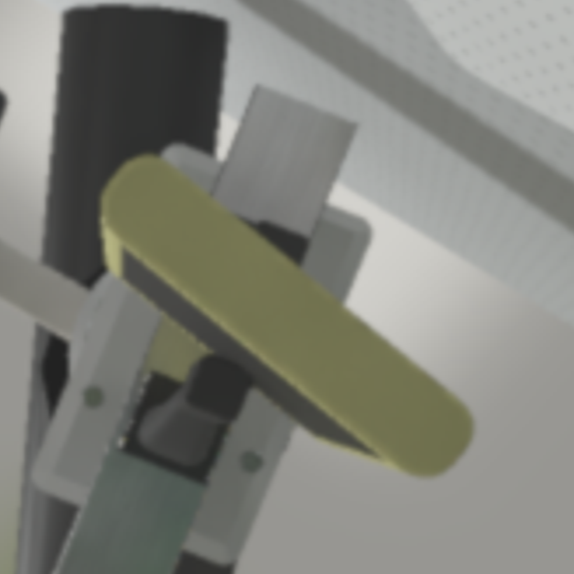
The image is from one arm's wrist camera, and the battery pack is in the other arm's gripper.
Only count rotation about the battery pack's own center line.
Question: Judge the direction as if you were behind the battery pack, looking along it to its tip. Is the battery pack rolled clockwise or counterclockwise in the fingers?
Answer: Counterclockwise

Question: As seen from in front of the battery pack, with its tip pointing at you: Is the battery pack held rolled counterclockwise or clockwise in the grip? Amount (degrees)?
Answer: 17 deg clockwise
